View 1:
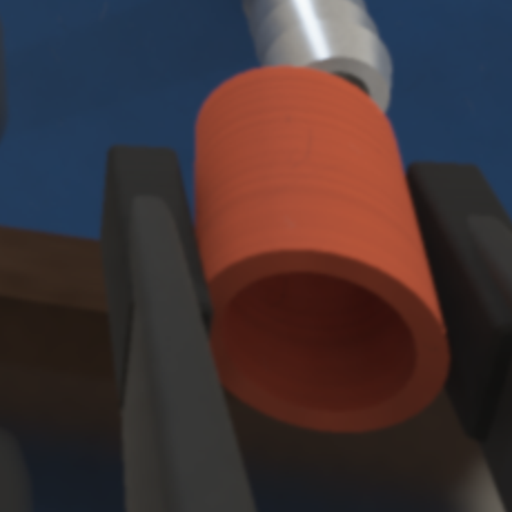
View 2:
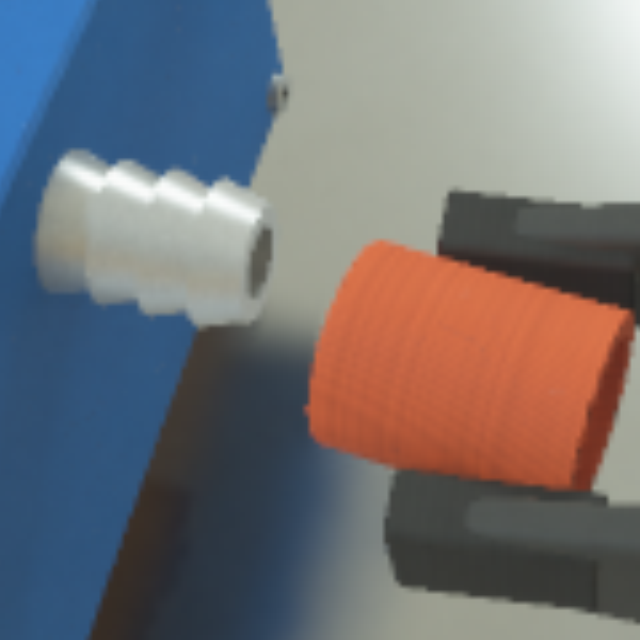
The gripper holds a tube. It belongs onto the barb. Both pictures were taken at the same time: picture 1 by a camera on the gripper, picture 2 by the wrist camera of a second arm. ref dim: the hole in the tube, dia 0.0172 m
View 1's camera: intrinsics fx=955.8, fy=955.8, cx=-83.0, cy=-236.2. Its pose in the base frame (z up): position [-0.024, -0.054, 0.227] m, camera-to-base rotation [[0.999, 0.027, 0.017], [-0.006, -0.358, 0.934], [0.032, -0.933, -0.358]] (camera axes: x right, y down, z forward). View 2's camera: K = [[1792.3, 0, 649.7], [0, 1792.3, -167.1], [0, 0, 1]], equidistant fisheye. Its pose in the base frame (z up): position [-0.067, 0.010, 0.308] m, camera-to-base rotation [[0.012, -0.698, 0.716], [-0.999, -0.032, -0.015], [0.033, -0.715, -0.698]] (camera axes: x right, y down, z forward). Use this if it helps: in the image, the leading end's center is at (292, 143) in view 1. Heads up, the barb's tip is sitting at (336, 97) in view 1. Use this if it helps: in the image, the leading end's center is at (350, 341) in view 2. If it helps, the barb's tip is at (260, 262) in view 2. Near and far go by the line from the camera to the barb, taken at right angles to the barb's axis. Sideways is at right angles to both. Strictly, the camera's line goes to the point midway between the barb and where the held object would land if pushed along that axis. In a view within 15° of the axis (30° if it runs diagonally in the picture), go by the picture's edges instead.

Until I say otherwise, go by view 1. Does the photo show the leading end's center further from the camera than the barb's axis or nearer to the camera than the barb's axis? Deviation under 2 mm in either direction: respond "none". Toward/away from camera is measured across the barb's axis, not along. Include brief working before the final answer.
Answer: View 1: leading end at (292, 143), barb at (336, 97)
View 2: leading end at (350, 341), barb at (260, 262)
Let g be the gap along the axis, d the offset away from view 1's camera, and s the offset to the right in view 1
s ≈ -6.8 mm
In view 1 it looks 3.8 mm out along the axis: 0.65 g + 0.76 d + 0.03 s = 3.8
In view 2 it looks 10.7 mm out along the axis: 0.96 g + 0.27 d + 0.02 s = 10.7
Solving: g = 12.9 mm, d = -5.8 mm
Answer: Nearer
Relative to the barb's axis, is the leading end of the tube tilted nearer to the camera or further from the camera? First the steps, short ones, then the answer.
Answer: Leading end at (292, 143)
20 mm back along its center line: (308, 279)
If it were straight, that would be at (334, 285)
The difference has a component of 8.5 px nearer to the camera
At about 7.73 px/mm, that's 8.5 / 7.73 = 1.1 mm
Its rear end leans asin(1.1 / 20) = 3° that way, so its leading end points further from the camera
Answer: Further
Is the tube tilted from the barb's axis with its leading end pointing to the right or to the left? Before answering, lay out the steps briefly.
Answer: Leading end at (292, 143)
20 mm back along its center line: (308, 279)
If it were straight, that would be at (334, 285)
The difference has a component of 23.1 px to the left
At about 10.26 px/mm, that's 23.1 / 10.26 = 2.3 mm
Its rear end leans asin(2.3 / 20) = 7° that way, so its leading end points to the right
Answer: Right
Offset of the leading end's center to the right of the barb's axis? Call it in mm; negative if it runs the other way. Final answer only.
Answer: -6.8
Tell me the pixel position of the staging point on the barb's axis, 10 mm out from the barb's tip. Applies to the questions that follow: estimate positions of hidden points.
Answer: (357, 152)
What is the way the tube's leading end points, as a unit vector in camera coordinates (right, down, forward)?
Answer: [0.27, -0.33, 0.90]
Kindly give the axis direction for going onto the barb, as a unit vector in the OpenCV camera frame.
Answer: [0.15, -0.35, 0.92]
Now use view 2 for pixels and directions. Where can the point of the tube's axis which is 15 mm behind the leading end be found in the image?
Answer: (486, 383)
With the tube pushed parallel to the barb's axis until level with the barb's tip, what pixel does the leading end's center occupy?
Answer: (233, 317)
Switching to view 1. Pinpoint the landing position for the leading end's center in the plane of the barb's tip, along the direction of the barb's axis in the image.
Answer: (271, 73)
